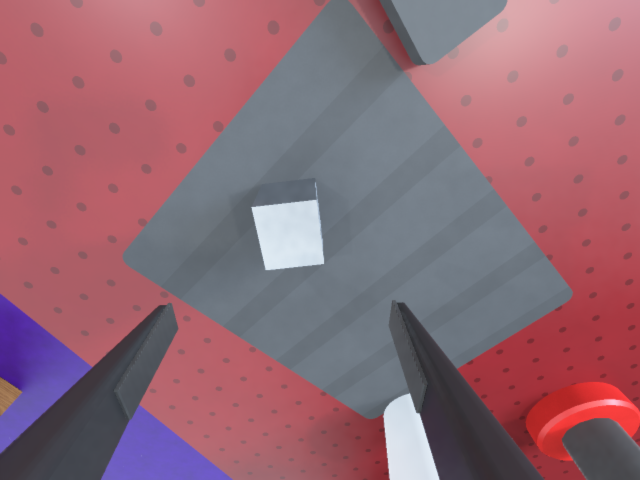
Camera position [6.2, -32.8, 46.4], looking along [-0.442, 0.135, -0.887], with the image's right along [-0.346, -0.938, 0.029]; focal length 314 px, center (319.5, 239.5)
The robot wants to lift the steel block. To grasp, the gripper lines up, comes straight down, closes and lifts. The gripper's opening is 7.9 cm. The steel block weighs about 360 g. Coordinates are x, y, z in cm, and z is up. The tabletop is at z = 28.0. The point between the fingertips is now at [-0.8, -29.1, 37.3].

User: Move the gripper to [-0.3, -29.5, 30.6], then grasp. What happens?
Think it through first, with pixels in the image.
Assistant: Open fingertips: [223, 224] and [366, 223]
Their height above the table: 2.6 cm
Way in: clear.
The fingers overlap it by 1.2 cm from their tips.
Width at the pads: 3.3 cm
Once gripped, the pads press on it about 5° from head-on.
Weight: about 360 g
Center of mass: [291, 222], 0.2 cm horizontally from the middle of where it's gripped
The pads can hold that.
Answer: It's held firmly, and lifts cleanly.

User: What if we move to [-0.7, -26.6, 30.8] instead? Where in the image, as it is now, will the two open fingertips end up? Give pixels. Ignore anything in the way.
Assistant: [179, 249] and [320, 248]

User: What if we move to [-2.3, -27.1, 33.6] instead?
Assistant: [185, 299] and [342, 297]

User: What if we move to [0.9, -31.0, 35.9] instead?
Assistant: [211, 243] and [419, 242]

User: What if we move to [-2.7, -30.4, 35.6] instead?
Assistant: [240, 311] and [420, 309]
